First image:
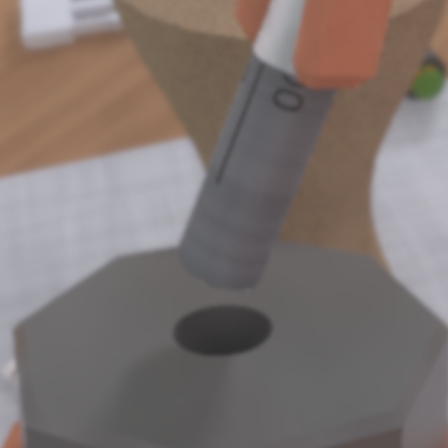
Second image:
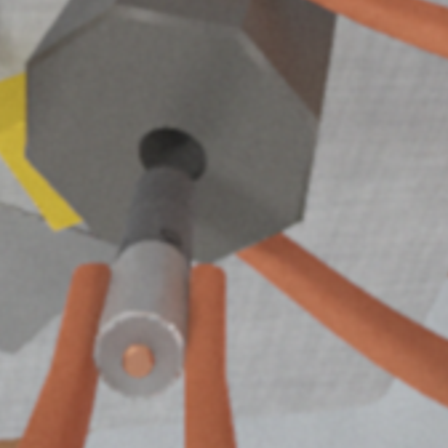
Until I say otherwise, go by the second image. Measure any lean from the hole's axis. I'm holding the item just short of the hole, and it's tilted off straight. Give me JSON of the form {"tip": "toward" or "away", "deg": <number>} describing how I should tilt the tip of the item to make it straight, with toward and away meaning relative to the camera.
{"tip": "toward", "deg": 21}
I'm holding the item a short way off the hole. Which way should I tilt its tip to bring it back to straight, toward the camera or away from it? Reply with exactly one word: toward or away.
toward
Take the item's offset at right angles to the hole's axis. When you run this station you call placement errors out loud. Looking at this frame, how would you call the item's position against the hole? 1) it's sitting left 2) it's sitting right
2
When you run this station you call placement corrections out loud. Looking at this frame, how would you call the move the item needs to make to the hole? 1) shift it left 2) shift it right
1
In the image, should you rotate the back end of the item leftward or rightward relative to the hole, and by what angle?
Leftward, 4°
